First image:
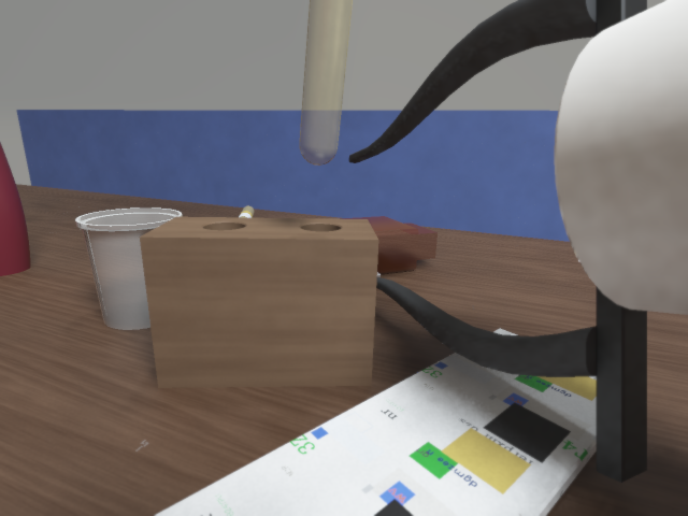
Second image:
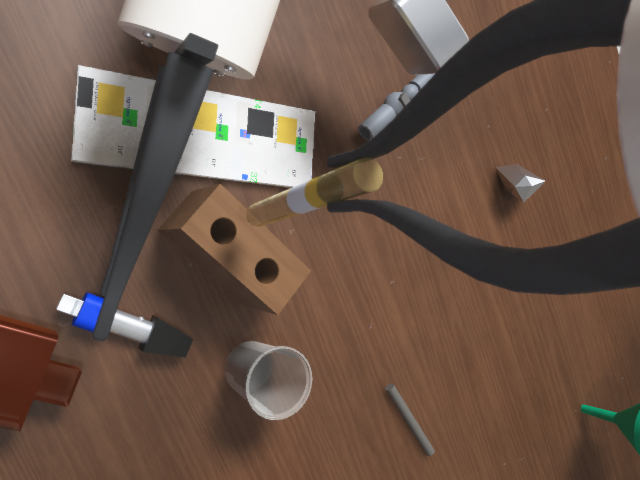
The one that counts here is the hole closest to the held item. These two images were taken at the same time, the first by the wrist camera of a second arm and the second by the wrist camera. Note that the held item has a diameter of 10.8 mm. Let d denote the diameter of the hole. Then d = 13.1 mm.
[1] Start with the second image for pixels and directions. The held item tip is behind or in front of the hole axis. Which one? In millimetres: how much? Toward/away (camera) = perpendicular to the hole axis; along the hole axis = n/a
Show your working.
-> The second image: leading end at [253, 216], hole at [223, 231]
The first image: leading end at [316, 164], hole at [320, 226]
Let g be the gap along the axis, d the offset away from the second image's camera, and s the offset downward in the second image
s ≈ -6.2 mm
In the second image it looks 14.2 mm out along the axis: 0.33 g + 0.94 d + 0.03 s = 14.2
In the first image it looks 17.5 mm out along the axis: 0.98 g - 0.15 d + 0.15 s = 17.5
Solving: g = 20.1 mm, d = 8.3 mm
Answer: 8.3 mm behind
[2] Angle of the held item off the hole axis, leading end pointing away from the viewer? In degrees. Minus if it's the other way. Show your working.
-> Leading end at [253, 216]
50 mm back along its center line: [299, 199]
If it were straight, that would be at [303, 211]
The difference has a component of 2.9 px toward the viewer
At about 2.3 px/mm, that's 2.9 / 2.3 = 1.3 mm
Its rear end leans asin(1.3 / 50) = 1° that way, so its leading end points away from the viewer
Answer: +1
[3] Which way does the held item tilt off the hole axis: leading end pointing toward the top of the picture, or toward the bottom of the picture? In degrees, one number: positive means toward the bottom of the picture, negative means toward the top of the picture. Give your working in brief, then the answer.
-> Leading end at [253, 216]
50 mm back along its center line: [299, 199]
If it were straight, that would be at [303, 211]
The difference has a component of 12.0 px toward the top of the picture
At about 2.59 px/mm, that's 12.0 / 2.59 = 4.6 mm
Its rear end leans asin(4.6 / 50) = 5° that way, so its leading end points toward the bottom of the picture
Answer: +5
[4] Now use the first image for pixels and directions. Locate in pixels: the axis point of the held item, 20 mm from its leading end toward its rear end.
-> [323, 88]
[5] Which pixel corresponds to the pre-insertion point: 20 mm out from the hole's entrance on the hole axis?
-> [321, 163]
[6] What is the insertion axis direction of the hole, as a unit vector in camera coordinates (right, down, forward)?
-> [-0.02, 0.96, 0.29]
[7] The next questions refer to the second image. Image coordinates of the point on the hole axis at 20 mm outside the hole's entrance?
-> [238, 230]
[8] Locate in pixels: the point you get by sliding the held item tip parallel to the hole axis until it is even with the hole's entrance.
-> [238, 217]
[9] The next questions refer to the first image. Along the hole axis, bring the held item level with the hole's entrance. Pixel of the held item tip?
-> [316, 233]
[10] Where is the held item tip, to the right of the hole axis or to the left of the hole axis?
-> left
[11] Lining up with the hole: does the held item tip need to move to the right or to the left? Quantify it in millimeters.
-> 1.3 mm right
